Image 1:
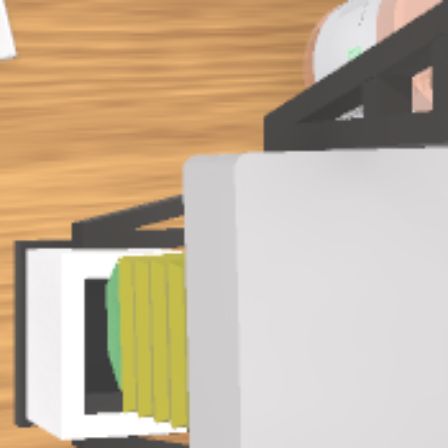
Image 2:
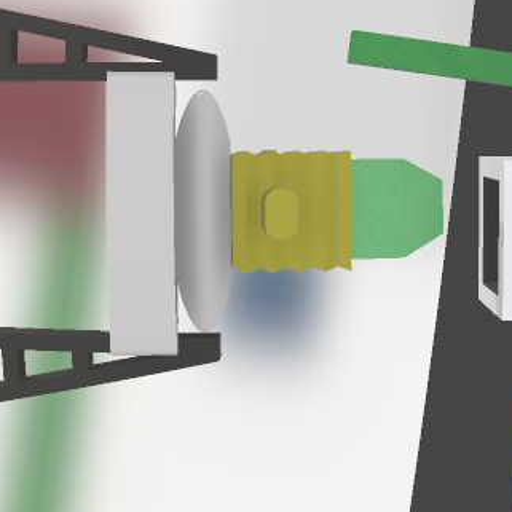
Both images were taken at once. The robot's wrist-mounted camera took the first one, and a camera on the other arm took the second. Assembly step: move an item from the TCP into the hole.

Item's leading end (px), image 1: [124, 318]
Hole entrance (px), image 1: [125, 345]
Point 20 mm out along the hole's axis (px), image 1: [167, 358]
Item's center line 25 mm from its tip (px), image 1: [201, 332]
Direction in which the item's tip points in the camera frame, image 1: [-0.37, 0.00, 0.93]
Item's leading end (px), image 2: [438, 206]
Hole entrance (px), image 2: [490, 234]
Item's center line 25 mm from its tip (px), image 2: [319, 208]
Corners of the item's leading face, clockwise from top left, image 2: [434, 179], [442, 180], [443, 233], [434, 231]
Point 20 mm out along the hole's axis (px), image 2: [394, 236]
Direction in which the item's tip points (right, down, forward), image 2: [0.97, 0.00, 0.23]
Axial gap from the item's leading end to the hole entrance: 10.3 mm
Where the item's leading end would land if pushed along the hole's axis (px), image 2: [486, 205]
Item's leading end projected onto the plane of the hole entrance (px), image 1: [104, 313]

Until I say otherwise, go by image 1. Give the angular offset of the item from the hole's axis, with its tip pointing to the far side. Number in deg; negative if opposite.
-7

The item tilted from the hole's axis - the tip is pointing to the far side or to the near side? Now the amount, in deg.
Near side, 7°

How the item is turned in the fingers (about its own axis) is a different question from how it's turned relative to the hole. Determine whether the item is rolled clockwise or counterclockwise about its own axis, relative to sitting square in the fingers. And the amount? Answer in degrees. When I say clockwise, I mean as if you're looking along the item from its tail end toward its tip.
Counterclockwise, 2°

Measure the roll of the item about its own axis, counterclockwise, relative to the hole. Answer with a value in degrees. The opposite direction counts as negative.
2

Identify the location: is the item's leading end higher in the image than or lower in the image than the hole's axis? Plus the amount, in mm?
Higher, 4.2 mm

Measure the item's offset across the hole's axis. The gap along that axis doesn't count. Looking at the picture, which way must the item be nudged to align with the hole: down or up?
Down

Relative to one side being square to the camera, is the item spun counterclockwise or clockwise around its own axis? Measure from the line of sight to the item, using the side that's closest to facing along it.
Counterclockwise

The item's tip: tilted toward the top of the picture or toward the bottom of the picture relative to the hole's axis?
Down

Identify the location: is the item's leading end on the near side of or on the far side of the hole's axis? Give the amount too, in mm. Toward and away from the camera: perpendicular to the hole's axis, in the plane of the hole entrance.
Near side, 5.4 mm

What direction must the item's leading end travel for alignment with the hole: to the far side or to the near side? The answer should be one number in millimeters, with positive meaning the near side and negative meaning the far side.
-5.4
